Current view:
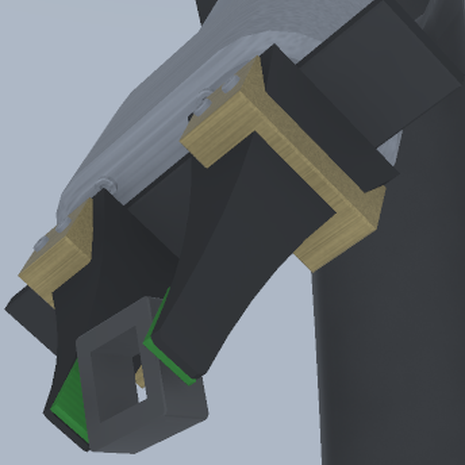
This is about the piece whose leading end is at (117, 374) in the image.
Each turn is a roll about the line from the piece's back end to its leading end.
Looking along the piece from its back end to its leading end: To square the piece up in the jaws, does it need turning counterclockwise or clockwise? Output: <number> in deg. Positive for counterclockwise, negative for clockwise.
-7.0
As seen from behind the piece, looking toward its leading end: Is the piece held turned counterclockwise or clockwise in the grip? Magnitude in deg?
7.0° counterclockwise
